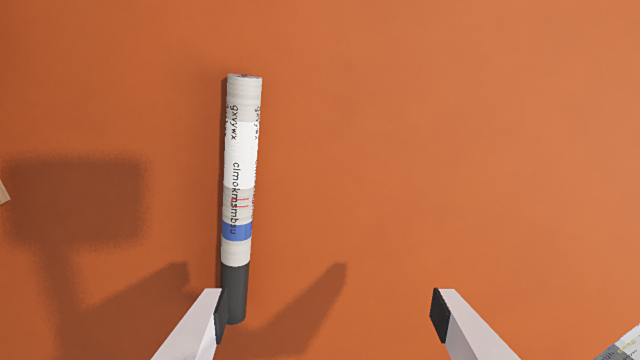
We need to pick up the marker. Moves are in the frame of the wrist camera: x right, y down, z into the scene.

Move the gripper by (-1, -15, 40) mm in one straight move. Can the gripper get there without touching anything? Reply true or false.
true
